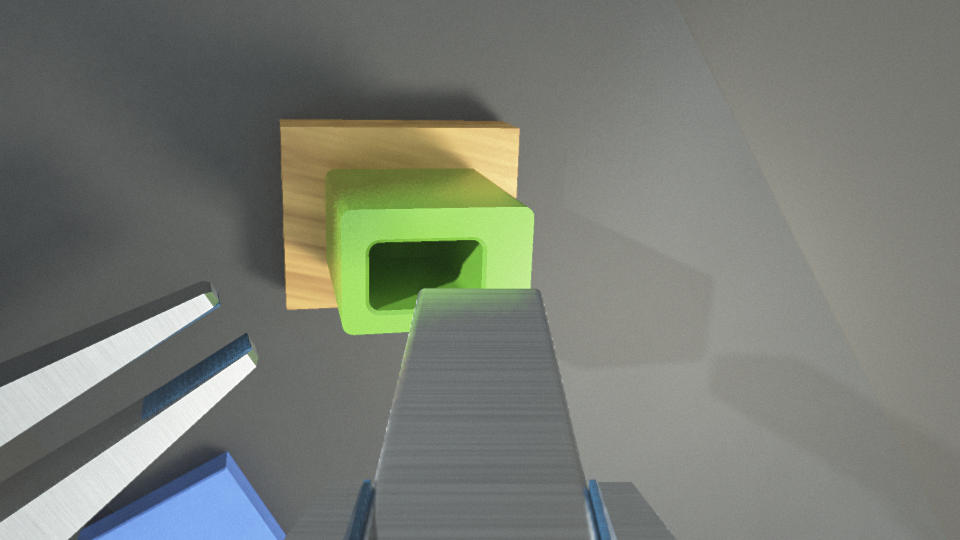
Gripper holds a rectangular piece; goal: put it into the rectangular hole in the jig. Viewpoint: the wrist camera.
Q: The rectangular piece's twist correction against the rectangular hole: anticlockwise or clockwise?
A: The twist correction is clockwise.
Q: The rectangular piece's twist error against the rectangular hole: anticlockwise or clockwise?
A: The twist error is anticlockwise.
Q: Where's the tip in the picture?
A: (479, 322)
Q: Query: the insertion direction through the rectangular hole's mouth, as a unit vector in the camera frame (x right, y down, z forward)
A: [-0.24, -0.28, 0.93]
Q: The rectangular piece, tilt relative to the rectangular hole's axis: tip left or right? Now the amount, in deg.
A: right, 14°
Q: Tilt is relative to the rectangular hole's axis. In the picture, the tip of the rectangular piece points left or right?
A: right
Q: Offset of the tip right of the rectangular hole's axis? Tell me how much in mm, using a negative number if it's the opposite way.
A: 6
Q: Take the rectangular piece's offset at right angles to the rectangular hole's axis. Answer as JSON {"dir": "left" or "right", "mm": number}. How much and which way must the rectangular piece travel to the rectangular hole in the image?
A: {"dir": "left", "mm": 6}
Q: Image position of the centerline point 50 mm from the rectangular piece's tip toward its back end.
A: (479, 422)
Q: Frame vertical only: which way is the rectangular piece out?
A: Toward the bottom
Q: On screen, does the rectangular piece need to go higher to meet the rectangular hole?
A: Yes
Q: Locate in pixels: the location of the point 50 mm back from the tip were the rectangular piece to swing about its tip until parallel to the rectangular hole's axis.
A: (549, 421)
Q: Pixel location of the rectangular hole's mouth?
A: (427, 276)
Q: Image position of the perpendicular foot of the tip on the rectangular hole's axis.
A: (454, 319)
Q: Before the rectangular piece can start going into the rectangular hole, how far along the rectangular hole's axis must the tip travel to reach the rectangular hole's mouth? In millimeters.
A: 34 mm
